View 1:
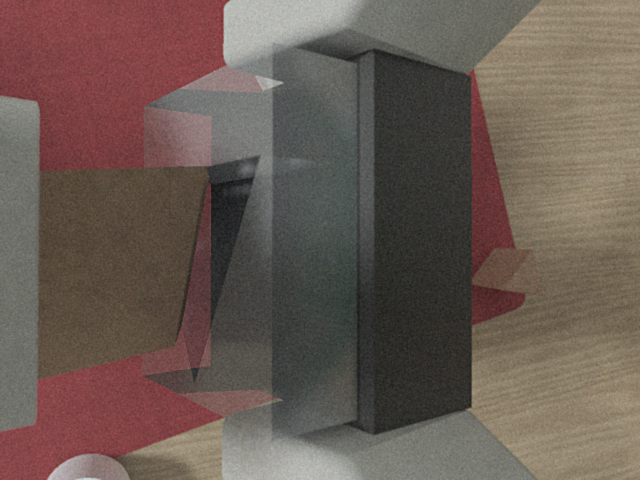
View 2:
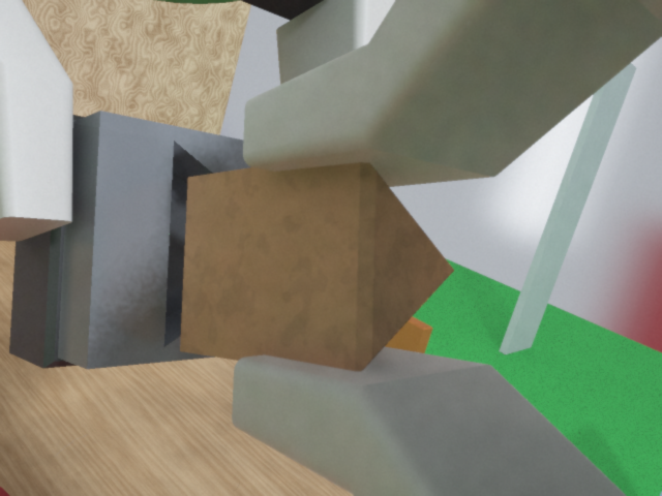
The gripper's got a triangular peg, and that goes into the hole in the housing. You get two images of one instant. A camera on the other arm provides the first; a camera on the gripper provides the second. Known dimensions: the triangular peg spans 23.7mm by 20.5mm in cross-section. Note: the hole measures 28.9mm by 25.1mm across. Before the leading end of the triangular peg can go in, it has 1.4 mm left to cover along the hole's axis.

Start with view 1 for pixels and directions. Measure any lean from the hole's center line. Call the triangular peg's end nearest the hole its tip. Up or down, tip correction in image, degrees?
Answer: Down 6°

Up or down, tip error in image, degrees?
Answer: Up 6°

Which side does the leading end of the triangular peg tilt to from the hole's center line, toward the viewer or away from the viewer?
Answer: Away

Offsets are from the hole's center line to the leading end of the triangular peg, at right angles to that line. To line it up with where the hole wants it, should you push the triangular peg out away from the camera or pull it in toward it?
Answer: Pull in

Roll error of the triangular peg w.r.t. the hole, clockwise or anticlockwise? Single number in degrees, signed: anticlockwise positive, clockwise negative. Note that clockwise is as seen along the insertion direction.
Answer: -1

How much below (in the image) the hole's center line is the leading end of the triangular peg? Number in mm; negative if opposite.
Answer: -1.1

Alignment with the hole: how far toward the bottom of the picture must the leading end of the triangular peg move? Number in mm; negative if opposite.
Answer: 1.1
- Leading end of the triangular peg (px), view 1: [173, 231]
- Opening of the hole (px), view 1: [195, 240]
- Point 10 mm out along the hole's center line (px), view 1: [107, 240]
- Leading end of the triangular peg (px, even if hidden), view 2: [218, 265]
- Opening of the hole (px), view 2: [220, 245]
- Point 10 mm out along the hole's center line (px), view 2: [260, 245]
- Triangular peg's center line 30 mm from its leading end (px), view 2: [387, 266]
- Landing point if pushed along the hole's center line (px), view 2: [213, 265]
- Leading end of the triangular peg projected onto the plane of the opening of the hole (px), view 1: [184, 231]
